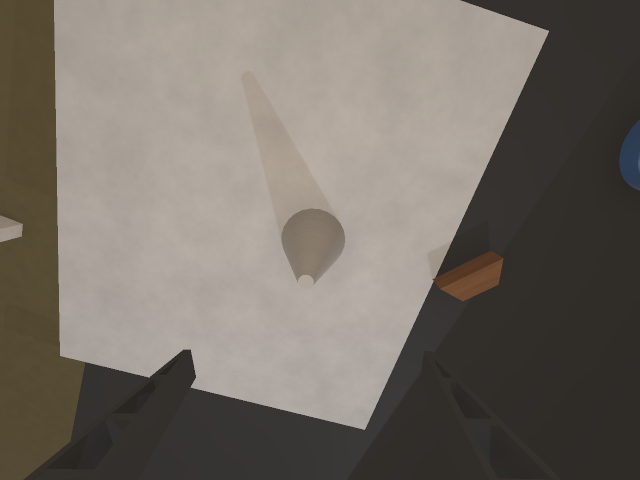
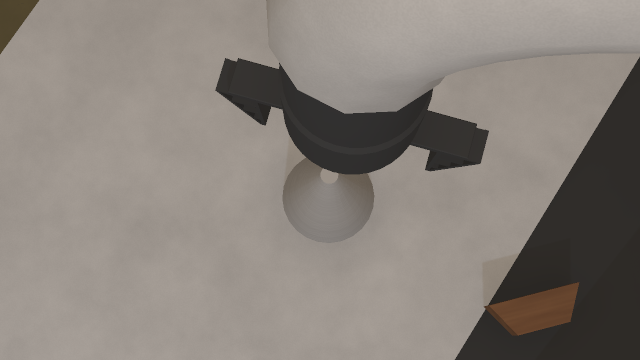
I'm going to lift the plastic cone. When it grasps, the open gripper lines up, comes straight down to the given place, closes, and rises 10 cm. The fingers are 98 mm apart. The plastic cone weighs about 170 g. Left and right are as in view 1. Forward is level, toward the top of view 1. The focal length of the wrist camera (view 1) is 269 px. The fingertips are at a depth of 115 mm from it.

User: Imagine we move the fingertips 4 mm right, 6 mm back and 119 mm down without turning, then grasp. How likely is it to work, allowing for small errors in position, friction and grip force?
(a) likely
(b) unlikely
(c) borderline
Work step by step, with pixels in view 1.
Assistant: Open fingertips: (264, 266) and (379, 266)
Their height above the table: 86 mm
Way in: clear.
The fingers overlap it by 22 mm from their tips.
Width at the pads: 24 mm
Once gripped, the pads press on it about 15° from head-on.
Weight: about 170 g
Center of mass: (311, 249), 4 mm horizontally from the middle of where it's gripped
The pads can hold that.
Answer: a

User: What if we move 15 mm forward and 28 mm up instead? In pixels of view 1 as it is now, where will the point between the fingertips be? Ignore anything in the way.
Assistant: (297, 391)

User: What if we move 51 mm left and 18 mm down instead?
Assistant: (205, 335)

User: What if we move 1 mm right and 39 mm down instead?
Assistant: (312, 313)

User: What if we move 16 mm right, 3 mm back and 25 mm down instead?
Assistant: (341, 333)

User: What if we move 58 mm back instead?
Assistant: (307, 459)

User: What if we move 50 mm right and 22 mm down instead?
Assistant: (408, 334)

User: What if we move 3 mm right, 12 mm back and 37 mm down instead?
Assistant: (316, 334)

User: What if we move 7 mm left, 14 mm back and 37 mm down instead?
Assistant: (299, 336)
